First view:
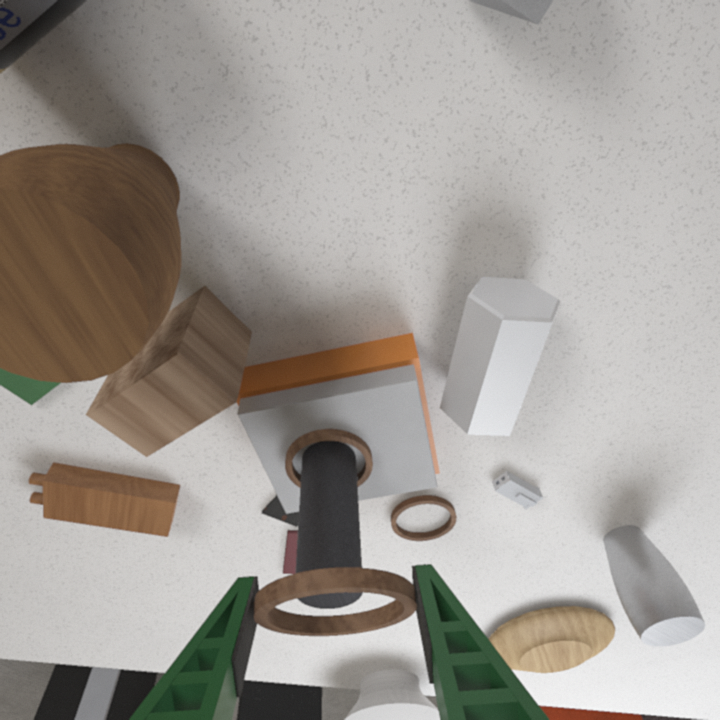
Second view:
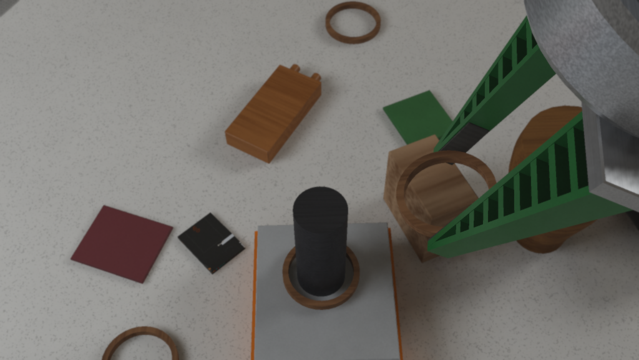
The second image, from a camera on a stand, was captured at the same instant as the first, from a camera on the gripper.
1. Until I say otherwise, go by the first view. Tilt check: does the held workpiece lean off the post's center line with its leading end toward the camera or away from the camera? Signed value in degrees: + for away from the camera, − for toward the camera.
-12
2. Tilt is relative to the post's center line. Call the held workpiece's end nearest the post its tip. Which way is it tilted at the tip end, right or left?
left
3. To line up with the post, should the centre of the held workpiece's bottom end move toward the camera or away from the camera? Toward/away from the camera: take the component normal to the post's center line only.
Away
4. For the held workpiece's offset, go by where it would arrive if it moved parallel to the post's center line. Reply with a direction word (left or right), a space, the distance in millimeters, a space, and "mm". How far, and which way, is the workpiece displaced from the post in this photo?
right 2 mm
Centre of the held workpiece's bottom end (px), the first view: [335, 595]
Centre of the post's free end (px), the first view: [329, 591]
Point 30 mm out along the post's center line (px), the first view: [329, 685]
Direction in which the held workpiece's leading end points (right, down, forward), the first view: [-0.07, -0.74, 0.67]
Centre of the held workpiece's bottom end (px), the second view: [446, 196]
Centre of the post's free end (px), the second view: [320, 209]
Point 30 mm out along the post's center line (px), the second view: [320, 169]
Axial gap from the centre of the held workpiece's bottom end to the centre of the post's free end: 30 mm
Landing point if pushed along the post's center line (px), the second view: [437, 234]
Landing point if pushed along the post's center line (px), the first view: [334, 497]
